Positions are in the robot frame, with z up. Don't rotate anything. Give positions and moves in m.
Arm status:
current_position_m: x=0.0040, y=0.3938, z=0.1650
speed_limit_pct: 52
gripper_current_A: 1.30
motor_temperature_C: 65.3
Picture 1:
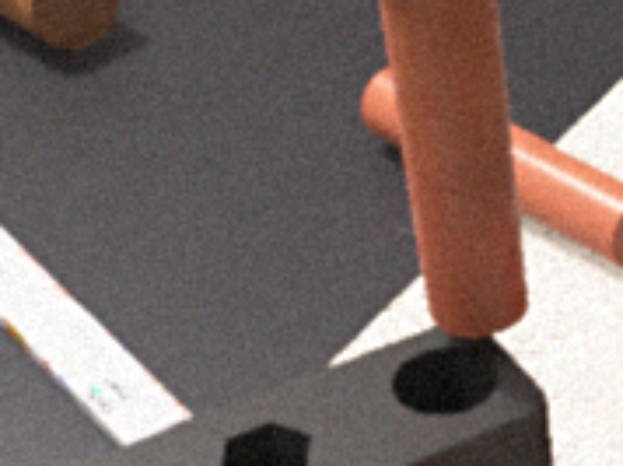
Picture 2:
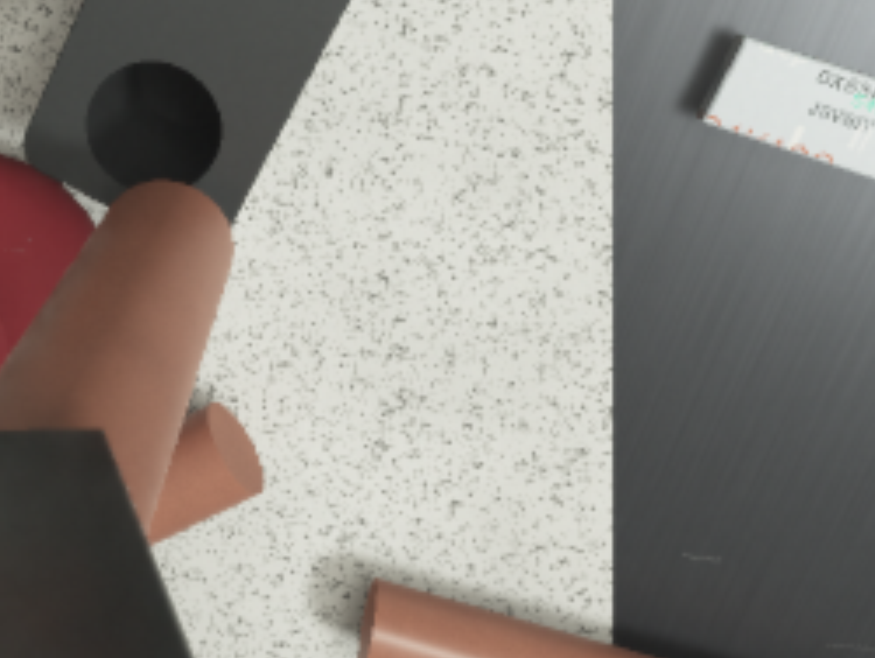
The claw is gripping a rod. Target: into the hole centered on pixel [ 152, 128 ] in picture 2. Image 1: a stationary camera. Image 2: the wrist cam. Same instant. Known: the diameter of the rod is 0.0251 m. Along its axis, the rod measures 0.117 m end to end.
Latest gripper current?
1.30 A
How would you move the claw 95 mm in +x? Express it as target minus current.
x=0.0950, y=0.0000, z=0.0000
